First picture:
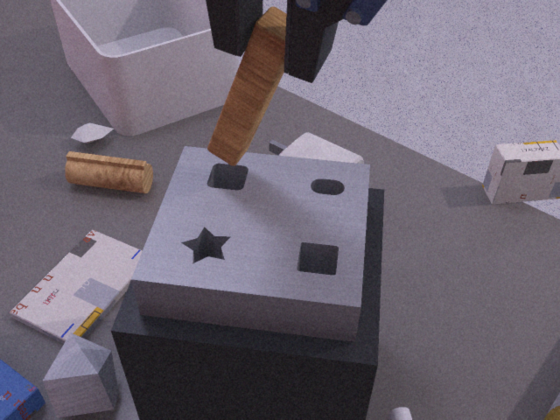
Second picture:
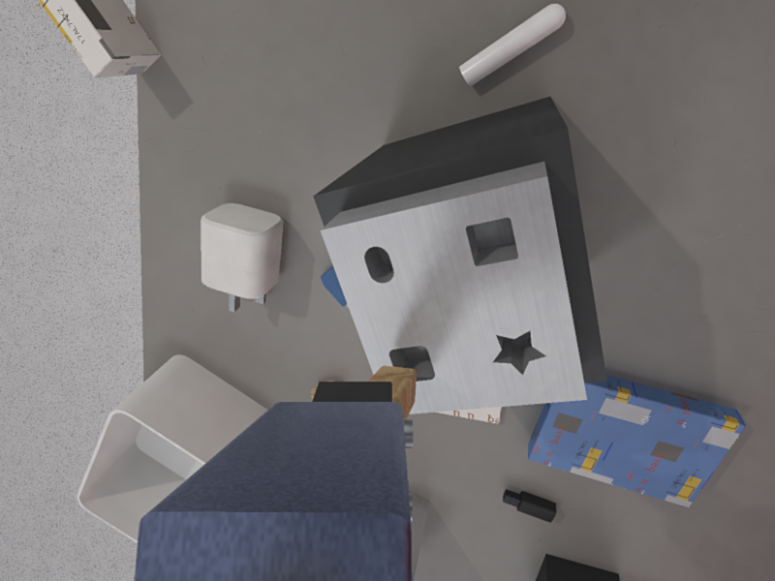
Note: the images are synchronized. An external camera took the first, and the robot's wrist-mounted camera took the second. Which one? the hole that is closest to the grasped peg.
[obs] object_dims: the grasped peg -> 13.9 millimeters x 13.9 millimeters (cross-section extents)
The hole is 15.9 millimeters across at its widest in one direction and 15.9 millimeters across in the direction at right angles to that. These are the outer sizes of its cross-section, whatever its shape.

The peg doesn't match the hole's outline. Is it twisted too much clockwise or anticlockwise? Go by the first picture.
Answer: clockwise

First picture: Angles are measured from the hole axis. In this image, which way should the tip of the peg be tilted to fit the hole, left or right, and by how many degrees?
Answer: Right, 18 degrees

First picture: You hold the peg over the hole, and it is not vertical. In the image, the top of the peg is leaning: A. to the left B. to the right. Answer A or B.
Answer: B

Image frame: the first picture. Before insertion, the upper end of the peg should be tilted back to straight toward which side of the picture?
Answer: Left

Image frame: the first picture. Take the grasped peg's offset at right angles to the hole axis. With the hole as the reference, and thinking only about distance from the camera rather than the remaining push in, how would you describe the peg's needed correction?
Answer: Closer to the camera

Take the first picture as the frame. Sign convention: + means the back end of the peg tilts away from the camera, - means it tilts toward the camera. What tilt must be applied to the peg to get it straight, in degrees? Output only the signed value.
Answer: +12
